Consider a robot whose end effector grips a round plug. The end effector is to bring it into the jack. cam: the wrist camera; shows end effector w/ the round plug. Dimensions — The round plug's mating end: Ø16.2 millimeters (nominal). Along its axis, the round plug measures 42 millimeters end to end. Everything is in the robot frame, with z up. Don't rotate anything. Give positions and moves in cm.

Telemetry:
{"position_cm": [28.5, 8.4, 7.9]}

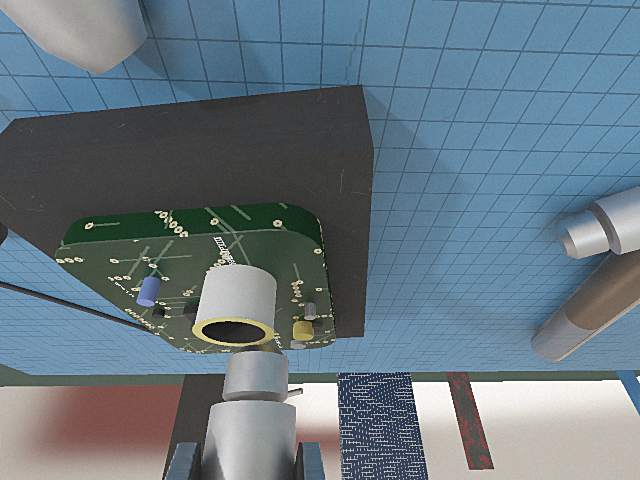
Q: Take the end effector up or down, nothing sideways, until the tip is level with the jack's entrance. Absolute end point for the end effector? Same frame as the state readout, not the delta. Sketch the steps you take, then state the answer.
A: Now at [28.5, 8.4, 7.9]
Move by [0.0, 0.0, -0.3]
x: 28.5 + 0.0 = 28.5
y: 8.4 + 0.0 = 8.4
z: 7.9 - 0.3 = 7.6
=> [28.5, 8.4, 7.6]

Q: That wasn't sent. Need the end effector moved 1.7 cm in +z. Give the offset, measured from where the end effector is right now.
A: [0.0, 0.0, 1.7]
